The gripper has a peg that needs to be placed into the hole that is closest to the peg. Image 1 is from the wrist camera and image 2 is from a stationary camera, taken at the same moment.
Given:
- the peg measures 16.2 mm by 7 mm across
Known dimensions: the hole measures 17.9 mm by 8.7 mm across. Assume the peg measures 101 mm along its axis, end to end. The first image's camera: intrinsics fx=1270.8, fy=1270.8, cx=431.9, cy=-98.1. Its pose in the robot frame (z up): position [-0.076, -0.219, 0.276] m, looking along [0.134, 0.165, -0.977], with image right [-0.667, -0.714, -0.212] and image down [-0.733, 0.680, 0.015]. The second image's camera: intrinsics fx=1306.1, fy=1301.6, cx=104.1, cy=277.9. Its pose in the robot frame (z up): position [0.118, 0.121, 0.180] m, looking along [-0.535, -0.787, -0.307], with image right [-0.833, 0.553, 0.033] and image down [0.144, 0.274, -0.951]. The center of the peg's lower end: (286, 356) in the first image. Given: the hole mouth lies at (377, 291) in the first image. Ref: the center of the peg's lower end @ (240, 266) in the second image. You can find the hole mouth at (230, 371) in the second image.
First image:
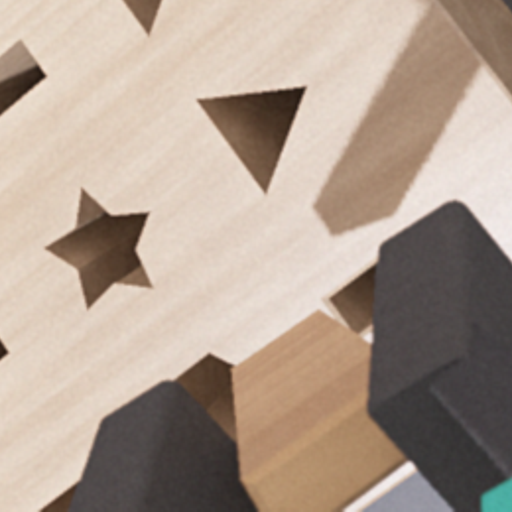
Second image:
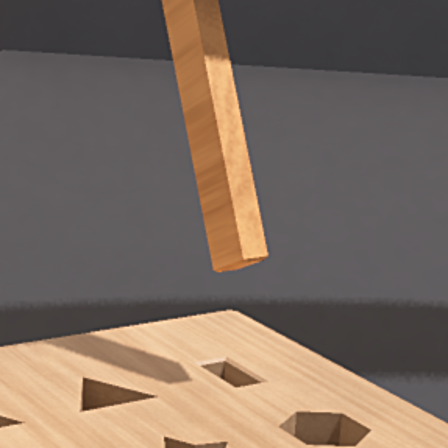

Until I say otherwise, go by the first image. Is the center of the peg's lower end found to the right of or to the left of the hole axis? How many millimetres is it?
left, 6.7 mm

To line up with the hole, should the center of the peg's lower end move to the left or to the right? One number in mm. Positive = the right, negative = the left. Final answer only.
6.7

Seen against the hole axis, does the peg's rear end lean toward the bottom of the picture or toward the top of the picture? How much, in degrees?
up, 16 degrees

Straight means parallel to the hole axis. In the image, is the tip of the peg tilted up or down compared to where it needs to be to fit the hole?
down

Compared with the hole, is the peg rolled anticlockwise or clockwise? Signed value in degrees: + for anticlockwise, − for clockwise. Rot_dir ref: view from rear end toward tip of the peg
-5

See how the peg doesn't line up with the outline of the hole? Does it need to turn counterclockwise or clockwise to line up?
counterclockwise

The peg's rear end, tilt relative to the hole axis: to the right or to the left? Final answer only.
right

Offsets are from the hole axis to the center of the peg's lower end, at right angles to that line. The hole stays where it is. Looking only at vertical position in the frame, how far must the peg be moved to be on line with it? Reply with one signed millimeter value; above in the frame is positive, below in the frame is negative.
+1.0 mm
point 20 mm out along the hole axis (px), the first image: (346, 329)
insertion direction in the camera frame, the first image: [0.21, -0.01, 0.98]
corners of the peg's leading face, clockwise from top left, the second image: (218, 272), (245, 262), (264, 259), (236, 269)
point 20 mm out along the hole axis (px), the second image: (235, 300)
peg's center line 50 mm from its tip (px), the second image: (203, 75)
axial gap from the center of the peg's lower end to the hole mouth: 31.4 mm
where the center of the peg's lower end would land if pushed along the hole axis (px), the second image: (232, 381)
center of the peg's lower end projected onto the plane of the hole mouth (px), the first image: (342, 294)
